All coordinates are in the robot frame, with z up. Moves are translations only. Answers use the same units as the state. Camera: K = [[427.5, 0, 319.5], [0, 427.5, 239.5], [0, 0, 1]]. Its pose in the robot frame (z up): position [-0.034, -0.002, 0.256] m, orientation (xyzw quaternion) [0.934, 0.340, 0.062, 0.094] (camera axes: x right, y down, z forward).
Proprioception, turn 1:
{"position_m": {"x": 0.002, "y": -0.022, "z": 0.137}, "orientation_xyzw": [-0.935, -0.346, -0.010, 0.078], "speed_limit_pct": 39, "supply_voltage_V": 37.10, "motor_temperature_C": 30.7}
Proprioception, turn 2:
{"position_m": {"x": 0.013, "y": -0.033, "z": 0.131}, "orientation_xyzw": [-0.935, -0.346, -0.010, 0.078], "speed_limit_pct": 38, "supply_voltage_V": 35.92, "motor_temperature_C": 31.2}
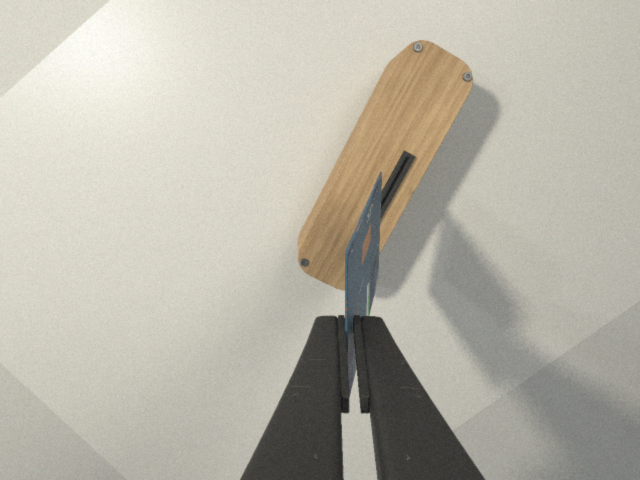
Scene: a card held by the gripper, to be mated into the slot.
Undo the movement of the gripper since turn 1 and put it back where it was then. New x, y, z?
{"x": 0.002, "y": -0.022, "z": 0.137}
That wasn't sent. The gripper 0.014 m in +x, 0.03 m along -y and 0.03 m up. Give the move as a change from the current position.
{"x": 0.014, "y": -0.030, "z": 0.030}
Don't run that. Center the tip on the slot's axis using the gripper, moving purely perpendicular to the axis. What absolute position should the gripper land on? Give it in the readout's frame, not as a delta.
{"x": 0.012, "y": -0.024, "z": 0.131}
